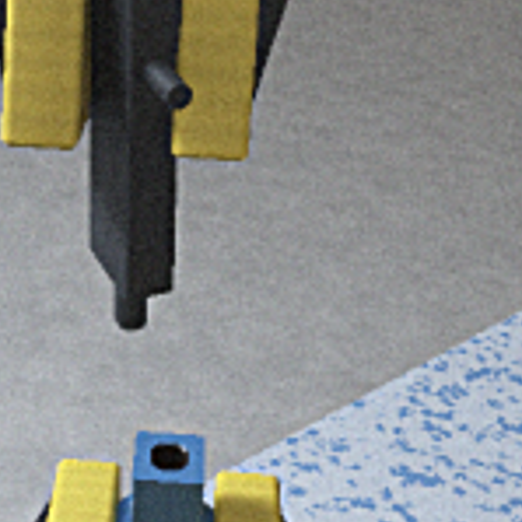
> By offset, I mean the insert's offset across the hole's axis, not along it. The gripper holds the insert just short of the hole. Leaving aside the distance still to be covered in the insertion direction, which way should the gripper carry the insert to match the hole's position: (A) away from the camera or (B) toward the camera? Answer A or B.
B

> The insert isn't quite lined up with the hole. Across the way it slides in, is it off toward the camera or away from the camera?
away

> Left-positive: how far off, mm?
5 mm

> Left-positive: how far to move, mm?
-5 mm

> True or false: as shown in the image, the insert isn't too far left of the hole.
False

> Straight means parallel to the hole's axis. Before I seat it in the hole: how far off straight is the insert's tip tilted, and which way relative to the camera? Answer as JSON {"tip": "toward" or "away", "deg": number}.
{"tip": "away", "deg": 5}

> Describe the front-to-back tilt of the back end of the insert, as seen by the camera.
Leaning toward the camera

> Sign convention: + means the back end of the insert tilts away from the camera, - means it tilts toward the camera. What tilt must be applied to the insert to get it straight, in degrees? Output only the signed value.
+5

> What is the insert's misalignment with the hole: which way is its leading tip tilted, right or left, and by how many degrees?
Right, 2 degrees

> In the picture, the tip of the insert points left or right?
right

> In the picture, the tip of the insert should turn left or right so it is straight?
left
